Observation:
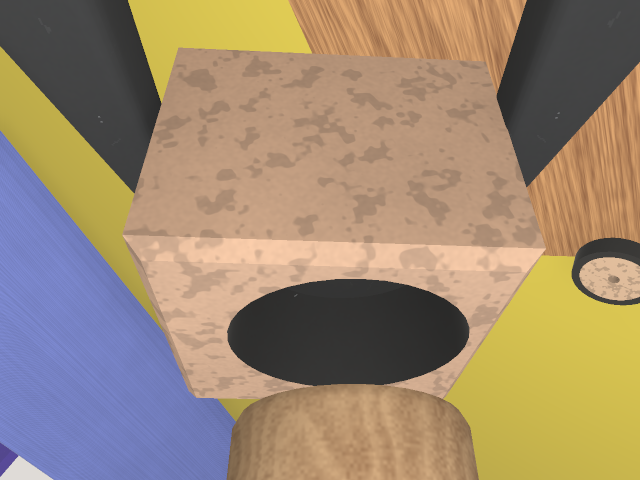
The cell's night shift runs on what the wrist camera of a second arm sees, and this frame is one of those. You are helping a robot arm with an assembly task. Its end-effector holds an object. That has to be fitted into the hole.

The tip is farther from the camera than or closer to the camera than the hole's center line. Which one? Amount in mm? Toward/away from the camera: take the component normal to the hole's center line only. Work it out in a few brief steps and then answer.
Tip at (349, 425), hole at (347, 343)
Gap along the axis ≈ 11.5 mm
Pushed straight in, it lands at (347, 343)
Its miss has a component of 0.2 px farther from the camera
Scale that way ≈ 3.11 px/mm
Offset = 0.2 / 3.11 = 0.1 mm
So: 0.1 mm farther
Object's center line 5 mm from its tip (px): (350, 466)
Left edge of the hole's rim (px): (229, 345)
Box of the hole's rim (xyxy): [227, 279, 468, 387]
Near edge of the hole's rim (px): (345, 278)
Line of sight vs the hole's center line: 64°
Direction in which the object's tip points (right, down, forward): [0.01, -0.80, 0.60]
